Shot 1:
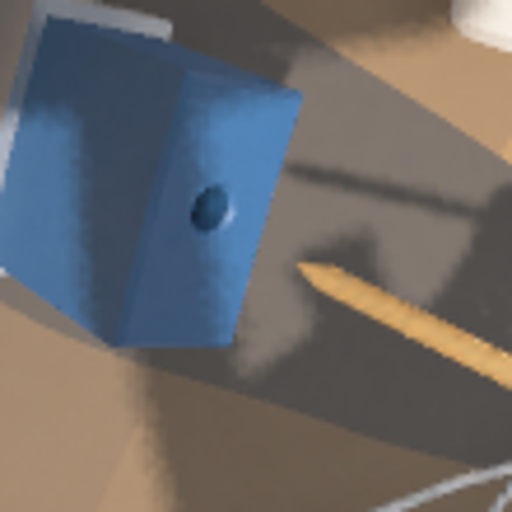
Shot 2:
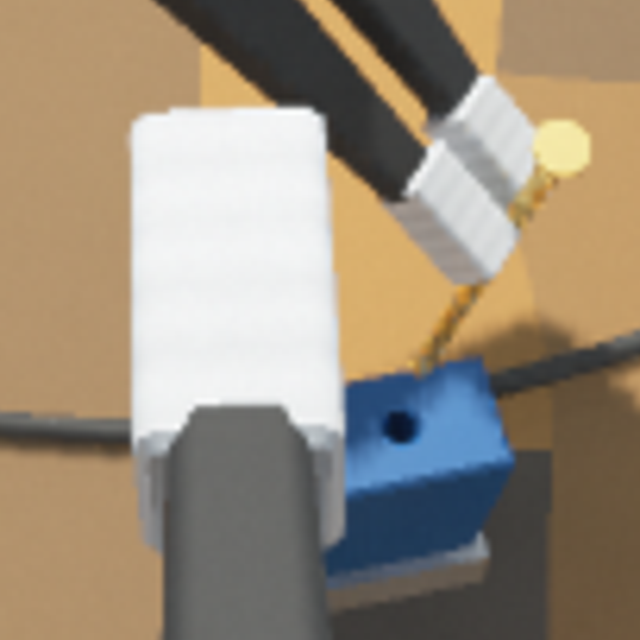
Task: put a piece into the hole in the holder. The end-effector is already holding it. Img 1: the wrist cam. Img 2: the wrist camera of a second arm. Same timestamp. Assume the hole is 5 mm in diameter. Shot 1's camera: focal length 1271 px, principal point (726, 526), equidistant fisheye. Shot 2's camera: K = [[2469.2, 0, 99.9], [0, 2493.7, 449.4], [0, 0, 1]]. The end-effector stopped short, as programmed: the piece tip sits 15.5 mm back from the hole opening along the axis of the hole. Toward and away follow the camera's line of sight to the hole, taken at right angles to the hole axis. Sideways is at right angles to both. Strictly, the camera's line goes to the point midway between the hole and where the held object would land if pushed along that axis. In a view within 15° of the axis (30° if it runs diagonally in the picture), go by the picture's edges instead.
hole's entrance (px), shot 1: (213, 211)
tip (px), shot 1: (296, 262)
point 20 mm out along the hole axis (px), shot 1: (329, 272)
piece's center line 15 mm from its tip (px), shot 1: (408, 319)
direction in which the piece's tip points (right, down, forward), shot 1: [-0.86, -0.45, 0.24]
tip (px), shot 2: (415, 375)
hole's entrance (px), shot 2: (401, 425)
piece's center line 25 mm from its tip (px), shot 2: (453, 316)
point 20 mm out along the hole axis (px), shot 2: (426, 363)
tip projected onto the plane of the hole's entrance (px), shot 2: (396, 423)
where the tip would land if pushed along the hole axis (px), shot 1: (208, 216)

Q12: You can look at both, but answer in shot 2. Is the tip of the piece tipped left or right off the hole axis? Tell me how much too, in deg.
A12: 4 degrees left

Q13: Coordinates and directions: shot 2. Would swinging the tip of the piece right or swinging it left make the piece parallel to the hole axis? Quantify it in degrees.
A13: 4 degrees right

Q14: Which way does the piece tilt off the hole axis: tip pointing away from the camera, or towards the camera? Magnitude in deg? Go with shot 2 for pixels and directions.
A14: 8 degrees away

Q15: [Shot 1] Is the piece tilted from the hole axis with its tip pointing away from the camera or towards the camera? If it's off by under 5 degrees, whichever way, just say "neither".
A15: towards

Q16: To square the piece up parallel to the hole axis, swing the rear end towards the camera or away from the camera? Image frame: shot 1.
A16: towards
